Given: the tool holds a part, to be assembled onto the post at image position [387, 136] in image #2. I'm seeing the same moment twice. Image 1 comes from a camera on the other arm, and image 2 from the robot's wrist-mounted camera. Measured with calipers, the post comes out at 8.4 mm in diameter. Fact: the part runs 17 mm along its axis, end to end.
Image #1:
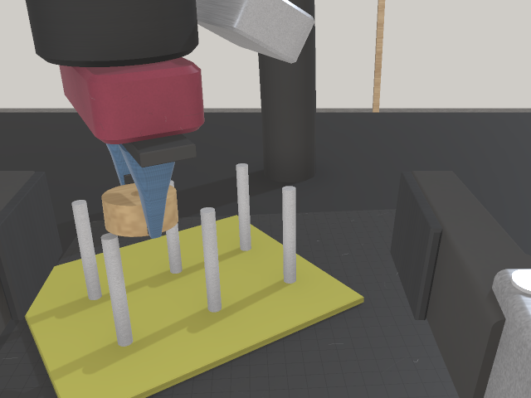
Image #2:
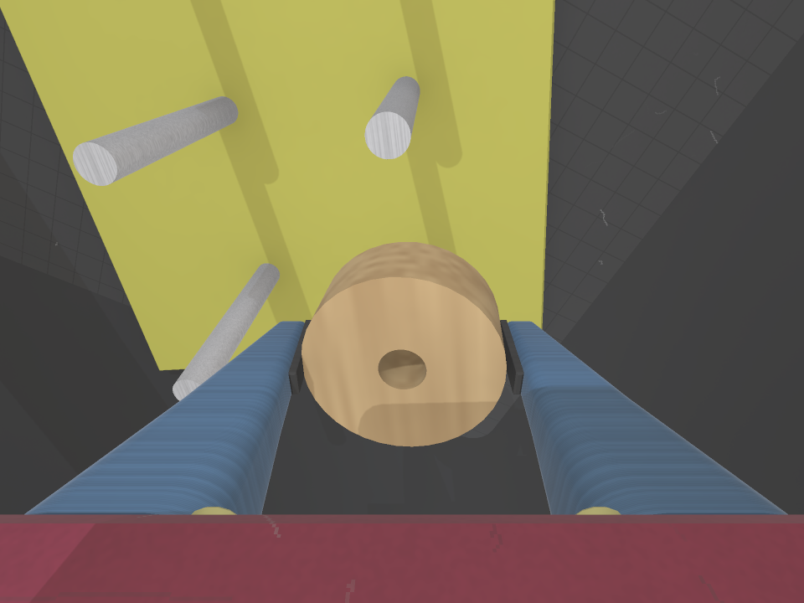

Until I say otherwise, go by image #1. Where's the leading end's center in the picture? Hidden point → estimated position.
[142, 222]

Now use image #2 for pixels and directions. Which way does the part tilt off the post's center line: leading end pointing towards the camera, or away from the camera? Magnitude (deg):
away, 1 degree

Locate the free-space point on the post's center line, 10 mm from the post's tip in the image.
[382, 148]

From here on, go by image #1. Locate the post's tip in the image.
[207, 210]

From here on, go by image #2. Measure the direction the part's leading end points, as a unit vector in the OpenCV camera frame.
[0.09, -0.46, 0.88]

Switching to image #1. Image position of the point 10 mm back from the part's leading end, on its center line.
[140, 205]

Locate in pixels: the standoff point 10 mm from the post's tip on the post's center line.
[206, 193]

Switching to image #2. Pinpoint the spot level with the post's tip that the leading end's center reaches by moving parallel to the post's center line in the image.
[410, 317]

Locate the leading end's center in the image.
[409, 324]

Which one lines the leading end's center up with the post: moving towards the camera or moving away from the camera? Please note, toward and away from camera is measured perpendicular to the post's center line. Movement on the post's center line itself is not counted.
towards

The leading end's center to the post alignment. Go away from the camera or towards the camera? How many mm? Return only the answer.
towards, 37.3 mm

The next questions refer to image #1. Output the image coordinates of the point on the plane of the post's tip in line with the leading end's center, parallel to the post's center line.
[142, 227]

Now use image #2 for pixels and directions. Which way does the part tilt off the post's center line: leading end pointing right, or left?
right

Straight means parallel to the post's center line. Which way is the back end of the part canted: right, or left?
It's canted left.

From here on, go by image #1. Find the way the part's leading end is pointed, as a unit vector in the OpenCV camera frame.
[0.02, 0.94, 0.33]
